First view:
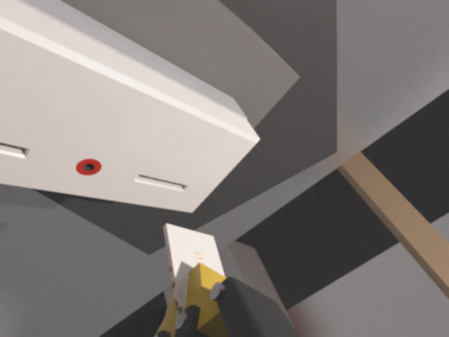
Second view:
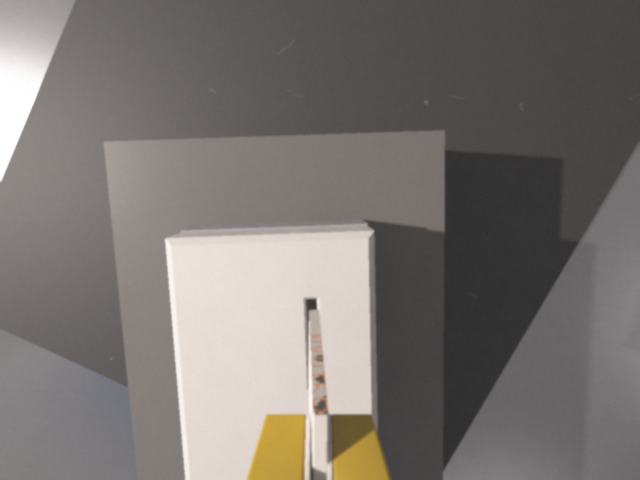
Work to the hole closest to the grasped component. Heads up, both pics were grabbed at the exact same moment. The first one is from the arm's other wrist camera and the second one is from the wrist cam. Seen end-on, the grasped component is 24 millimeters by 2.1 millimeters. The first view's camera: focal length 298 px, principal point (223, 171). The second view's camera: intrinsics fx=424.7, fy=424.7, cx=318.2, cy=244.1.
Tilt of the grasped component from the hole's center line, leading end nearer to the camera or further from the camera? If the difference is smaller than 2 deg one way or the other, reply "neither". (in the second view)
nearer
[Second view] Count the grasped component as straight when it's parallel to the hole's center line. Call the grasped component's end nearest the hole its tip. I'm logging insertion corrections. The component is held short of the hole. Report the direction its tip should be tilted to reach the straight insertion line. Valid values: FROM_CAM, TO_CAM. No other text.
FROM_CAM
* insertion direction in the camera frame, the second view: [-0.02, -0.13, 0.99]
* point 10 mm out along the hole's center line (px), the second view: (313, 358)
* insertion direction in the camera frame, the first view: [-0.37, -0.71, 0.60]
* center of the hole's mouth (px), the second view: (313, 344)
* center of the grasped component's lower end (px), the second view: (314, 362)
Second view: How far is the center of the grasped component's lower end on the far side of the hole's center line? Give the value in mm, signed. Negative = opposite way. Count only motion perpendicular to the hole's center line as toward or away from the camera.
-5.5
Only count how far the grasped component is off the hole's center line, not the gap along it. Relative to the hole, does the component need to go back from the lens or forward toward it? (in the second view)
Back from the lens, 5.5 mm.
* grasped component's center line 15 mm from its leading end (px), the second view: (316, 408)
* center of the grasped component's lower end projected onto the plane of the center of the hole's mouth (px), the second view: (313, 324)
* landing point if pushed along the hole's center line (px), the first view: (172, 186)
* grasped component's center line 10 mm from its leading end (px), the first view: (194, 252)
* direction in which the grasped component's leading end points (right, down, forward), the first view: [-0.26, -0.68, 0.68]
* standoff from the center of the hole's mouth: 24.7 mm
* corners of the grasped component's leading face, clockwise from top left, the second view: (308, 309), (319, 309), (318, 410), (309, 410)
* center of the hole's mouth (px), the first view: (163, 183)
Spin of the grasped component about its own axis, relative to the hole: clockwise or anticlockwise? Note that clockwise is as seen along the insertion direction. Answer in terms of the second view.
clockwise
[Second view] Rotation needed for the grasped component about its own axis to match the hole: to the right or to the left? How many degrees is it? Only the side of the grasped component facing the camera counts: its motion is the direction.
2 deg left
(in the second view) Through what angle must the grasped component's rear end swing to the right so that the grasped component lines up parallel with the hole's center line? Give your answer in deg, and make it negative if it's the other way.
-1
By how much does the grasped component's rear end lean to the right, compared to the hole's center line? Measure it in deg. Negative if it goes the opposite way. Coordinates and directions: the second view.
1
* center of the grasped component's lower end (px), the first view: (189, 231)
